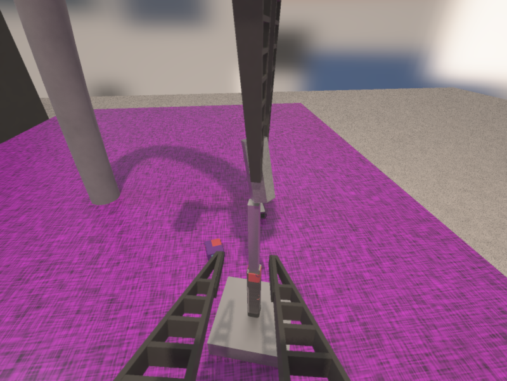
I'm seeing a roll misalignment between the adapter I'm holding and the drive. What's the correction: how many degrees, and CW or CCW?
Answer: 28° CW
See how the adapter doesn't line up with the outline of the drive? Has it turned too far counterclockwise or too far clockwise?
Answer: counterclockwise
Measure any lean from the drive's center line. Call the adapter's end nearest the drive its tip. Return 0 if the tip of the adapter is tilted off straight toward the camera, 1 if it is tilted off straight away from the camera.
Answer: 0
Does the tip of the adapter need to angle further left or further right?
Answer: Further left
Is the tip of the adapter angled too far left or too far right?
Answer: Too far right
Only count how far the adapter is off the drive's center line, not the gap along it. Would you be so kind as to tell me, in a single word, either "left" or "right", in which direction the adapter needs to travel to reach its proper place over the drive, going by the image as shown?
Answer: left
